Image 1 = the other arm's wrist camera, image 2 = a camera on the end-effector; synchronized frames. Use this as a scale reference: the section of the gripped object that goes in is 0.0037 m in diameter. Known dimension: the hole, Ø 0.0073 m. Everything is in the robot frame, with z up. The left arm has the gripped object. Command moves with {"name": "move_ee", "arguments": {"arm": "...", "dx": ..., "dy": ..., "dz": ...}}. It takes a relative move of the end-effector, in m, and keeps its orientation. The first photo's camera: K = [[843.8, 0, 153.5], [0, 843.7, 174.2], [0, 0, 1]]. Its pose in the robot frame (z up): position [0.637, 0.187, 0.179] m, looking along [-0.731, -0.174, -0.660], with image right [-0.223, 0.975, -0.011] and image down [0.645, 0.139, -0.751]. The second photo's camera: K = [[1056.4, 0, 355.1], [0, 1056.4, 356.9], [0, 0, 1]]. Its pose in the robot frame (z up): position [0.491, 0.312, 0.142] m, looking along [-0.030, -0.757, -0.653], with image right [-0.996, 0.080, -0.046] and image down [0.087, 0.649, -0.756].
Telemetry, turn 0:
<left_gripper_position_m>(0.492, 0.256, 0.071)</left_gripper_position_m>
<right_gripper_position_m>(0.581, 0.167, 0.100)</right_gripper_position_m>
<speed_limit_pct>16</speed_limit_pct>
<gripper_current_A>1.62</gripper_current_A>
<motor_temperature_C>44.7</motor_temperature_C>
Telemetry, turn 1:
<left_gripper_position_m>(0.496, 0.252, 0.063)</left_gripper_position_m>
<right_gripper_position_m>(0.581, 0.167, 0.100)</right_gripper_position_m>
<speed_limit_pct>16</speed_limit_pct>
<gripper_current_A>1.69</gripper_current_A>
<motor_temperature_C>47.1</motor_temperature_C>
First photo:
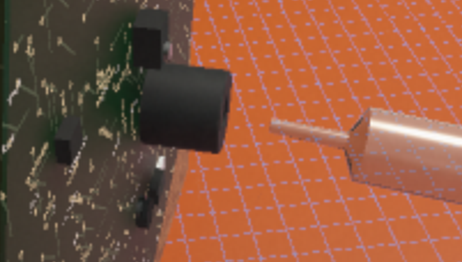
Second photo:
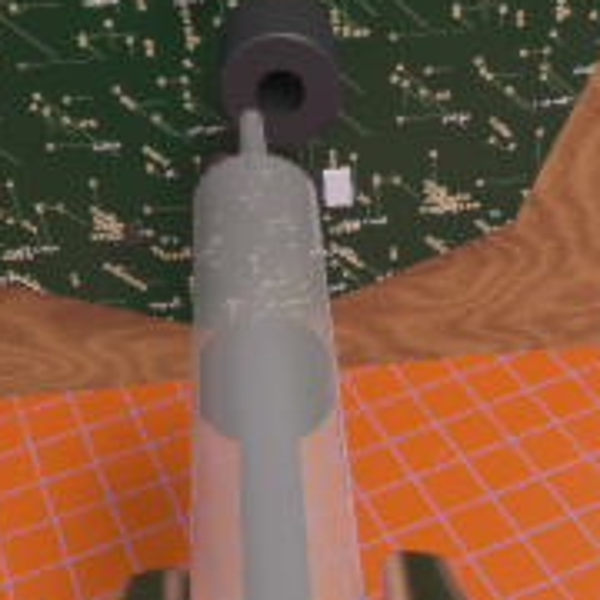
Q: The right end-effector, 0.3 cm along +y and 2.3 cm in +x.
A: {"name": "move_ee", "arguments": {"arm": "right", "dx": 0.023, "dy": 0.003, "dz": 0.000}}
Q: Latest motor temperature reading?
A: 47.1 C
